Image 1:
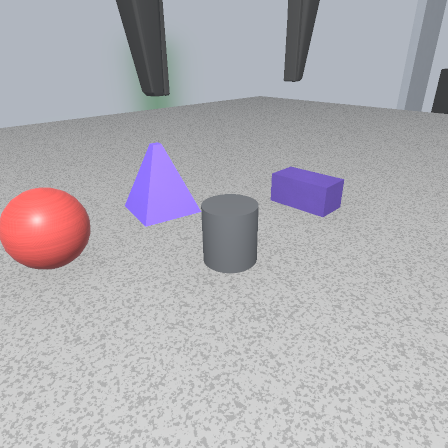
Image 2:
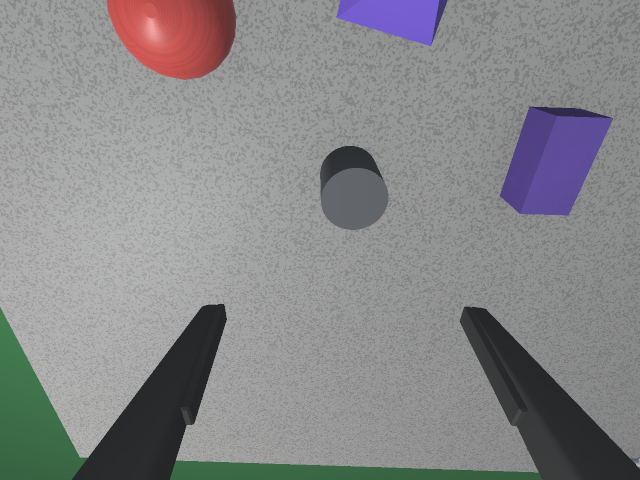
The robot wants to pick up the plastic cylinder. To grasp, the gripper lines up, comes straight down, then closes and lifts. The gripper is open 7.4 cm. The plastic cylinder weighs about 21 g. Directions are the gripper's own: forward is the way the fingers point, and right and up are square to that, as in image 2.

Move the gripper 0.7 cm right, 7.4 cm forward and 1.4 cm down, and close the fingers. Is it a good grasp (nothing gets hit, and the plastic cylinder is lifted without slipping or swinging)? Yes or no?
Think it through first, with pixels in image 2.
Open fingertips: (275, 232) and (417, 234)
Their height above the table: 1.7 cm
Way in: clear.
Between the pads: nothing. They close 0.8 cm to the side of it.
Answer: No
